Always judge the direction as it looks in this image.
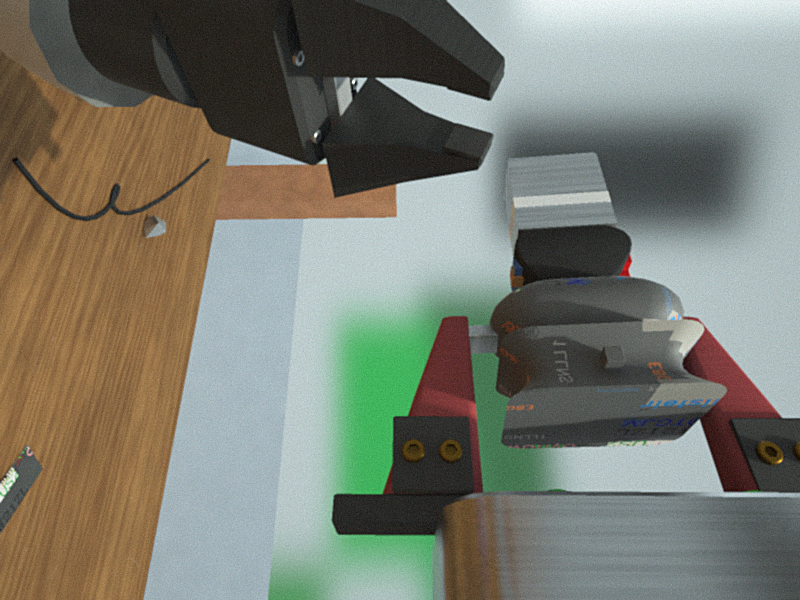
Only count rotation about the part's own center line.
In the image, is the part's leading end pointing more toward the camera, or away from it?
Away
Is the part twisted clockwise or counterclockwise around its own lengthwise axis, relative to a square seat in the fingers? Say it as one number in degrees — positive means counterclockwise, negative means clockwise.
5
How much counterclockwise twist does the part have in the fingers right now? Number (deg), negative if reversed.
5
